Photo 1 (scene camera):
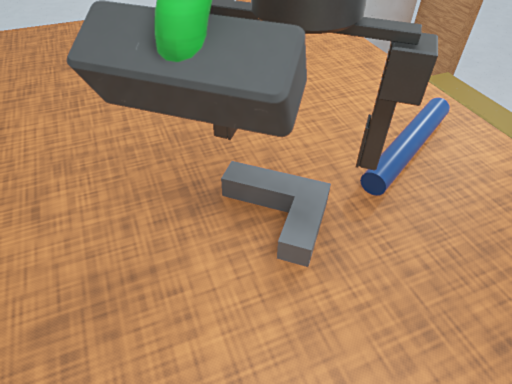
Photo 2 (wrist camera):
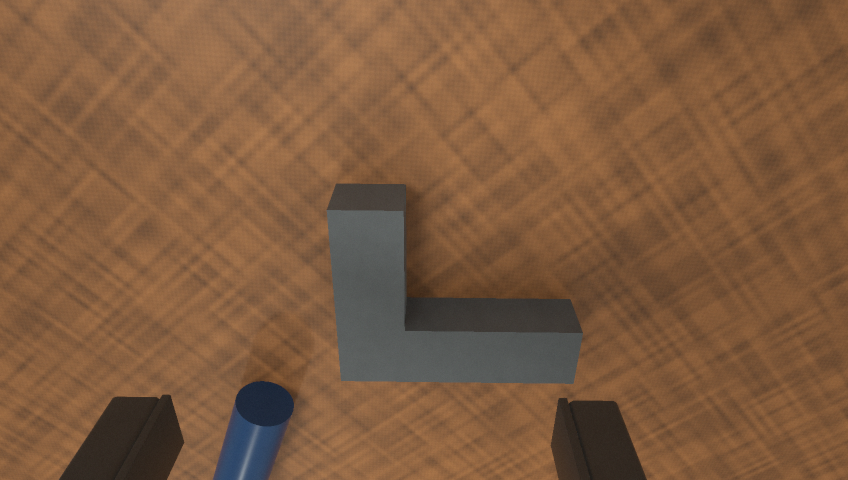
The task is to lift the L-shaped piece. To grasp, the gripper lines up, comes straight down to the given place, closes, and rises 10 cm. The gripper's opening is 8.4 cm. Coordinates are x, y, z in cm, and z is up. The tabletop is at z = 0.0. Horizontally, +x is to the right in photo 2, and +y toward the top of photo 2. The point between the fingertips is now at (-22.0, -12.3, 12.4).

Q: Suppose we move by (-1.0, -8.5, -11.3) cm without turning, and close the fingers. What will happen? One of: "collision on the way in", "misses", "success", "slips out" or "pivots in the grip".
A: collision on the way in
